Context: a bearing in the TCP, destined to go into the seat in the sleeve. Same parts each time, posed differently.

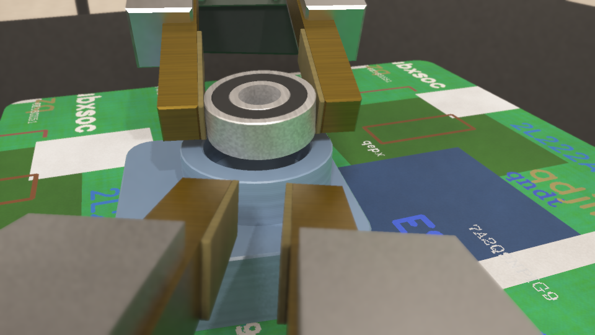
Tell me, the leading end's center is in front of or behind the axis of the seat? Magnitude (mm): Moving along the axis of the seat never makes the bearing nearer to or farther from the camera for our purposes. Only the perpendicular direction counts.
In front, 1.7 mm

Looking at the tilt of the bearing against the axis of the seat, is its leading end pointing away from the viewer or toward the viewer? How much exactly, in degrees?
Away, 7 degrees

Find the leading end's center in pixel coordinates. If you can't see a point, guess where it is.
[261, 128]

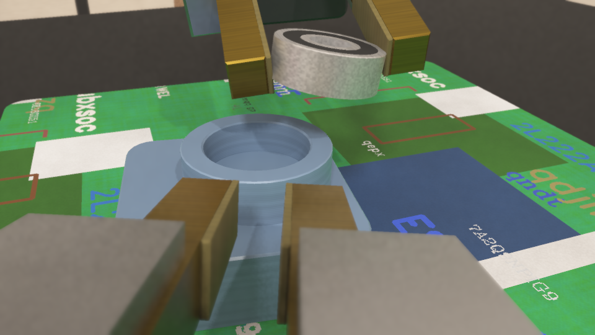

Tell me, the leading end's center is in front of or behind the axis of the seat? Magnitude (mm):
Behind, 2.5 mm

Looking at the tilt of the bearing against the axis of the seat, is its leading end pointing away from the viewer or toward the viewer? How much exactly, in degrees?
Toward, 4 degrees

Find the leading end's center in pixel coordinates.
[323, 80]

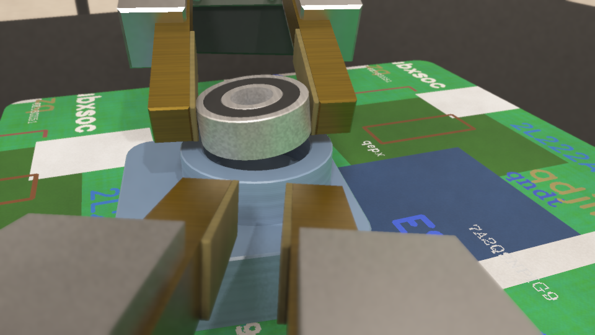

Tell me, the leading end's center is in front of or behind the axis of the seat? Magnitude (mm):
In front, 4.2 mm

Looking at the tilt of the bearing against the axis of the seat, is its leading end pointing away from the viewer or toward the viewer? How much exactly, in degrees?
Away, 2 degrees

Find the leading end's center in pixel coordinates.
[256, 131]

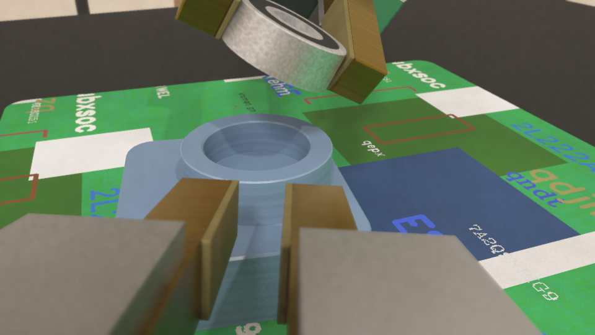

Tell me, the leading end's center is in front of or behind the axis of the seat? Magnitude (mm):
In front, 3.4 mm

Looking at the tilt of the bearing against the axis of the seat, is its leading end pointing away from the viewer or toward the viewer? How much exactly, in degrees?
Toward, 1 degree

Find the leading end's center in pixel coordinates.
[275, 60]
